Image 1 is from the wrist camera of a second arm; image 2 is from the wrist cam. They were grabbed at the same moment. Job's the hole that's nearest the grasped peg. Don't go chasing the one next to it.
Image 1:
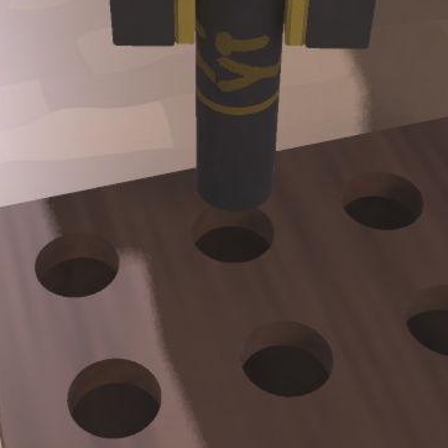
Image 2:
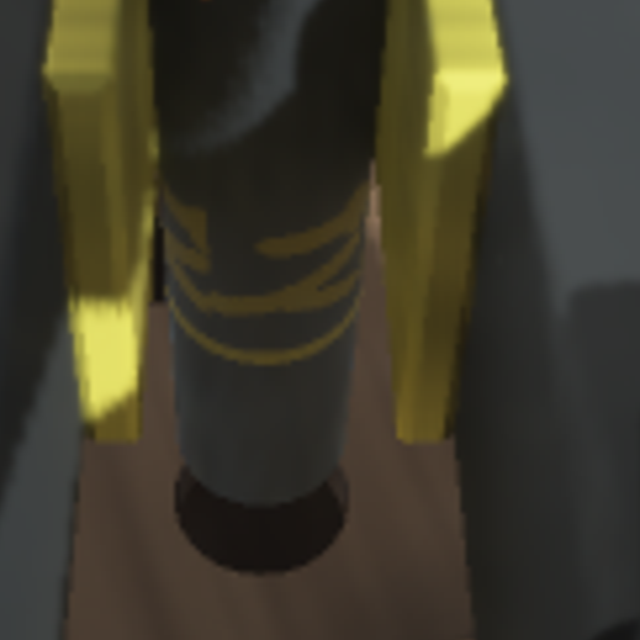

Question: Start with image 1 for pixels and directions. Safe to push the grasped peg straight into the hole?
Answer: Yes. It's lined up and straight, so slide it straight in.

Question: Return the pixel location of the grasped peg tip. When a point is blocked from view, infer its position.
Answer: (234, 183)

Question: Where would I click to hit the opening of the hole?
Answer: (232, 231)

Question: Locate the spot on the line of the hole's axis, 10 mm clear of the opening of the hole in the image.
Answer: (234, 182)

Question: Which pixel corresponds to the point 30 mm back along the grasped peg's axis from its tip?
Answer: (240, 6)

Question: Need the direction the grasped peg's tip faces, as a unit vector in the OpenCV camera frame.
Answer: [0.04, 0.74, 0.67]

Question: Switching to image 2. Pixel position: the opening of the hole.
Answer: (261, 496)

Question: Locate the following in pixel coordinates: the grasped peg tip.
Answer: (261, 430)

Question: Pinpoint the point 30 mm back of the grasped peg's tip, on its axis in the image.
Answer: (266, 137)

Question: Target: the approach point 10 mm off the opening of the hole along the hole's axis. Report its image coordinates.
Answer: (263, 428)

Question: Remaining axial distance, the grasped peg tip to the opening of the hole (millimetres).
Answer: 9.7 mm

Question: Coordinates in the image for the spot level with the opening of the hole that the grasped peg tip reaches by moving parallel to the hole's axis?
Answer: (260, 496)

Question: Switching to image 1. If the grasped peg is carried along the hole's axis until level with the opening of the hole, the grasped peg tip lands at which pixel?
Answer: (233, 231)
